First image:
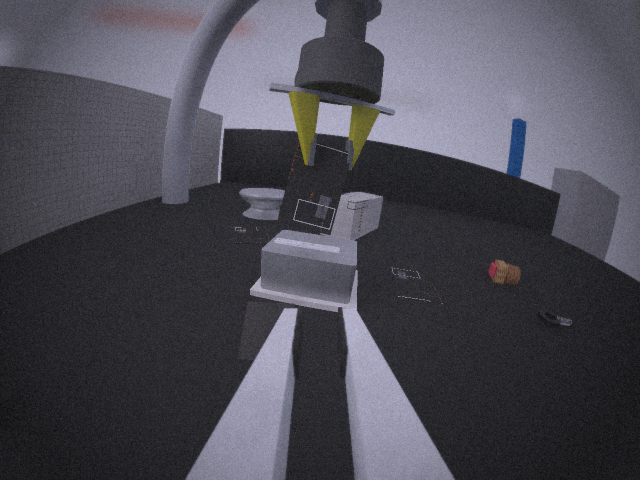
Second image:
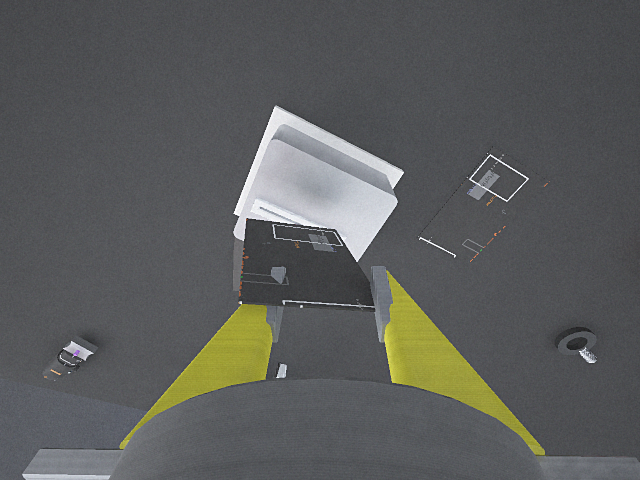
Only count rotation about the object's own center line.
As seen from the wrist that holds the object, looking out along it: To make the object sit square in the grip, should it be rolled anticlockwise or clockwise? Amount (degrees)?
13° anticlockwise

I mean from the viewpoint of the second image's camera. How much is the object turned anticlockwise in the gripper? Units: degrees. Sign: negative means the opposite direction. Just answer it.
-13

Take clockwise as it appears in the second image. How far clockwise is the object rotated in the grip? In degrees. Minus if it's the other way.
13
